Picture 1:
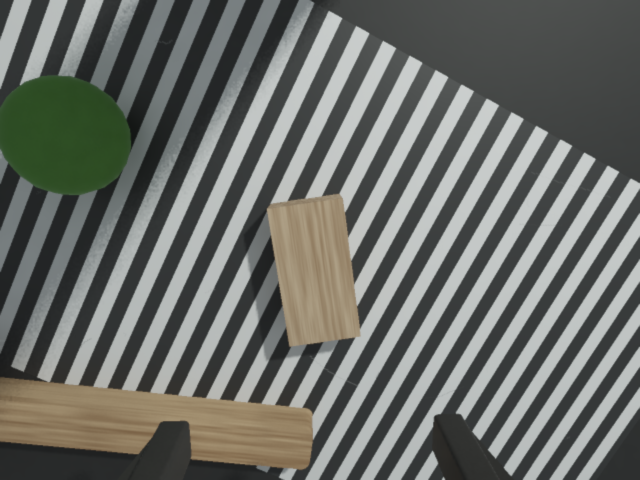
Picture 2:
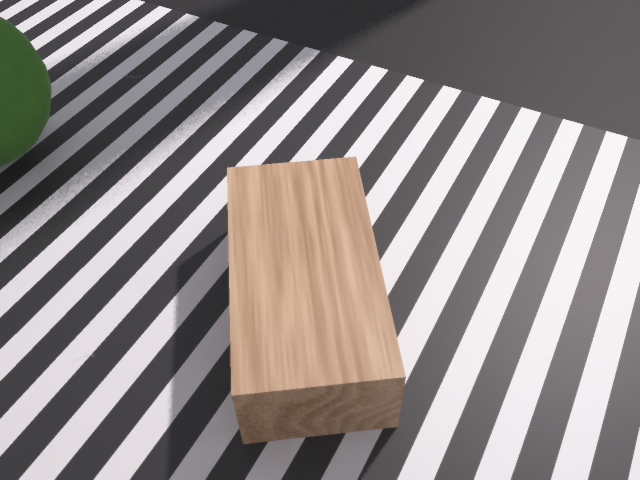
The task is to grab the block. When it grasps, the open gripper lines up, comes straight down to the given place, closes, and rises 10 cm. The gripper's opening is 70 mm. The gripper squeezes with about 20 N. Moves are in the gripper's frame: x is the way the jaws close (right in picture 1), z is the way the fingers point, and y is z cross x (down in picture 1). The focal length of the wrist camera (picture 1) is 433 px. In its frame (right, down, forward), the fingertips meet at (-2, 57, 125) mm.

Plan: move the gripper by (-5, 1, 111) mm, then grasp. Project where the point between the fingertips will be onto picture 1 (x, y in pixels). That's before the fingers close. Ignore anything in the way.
(301, 306)

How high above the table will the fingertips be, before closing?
17 mm

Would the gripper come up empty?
No

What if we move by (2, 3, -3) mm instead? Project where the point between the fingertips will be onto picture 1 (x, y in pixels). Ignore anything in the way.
(320, 450)

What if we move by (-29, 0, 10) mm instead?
(220, 416)
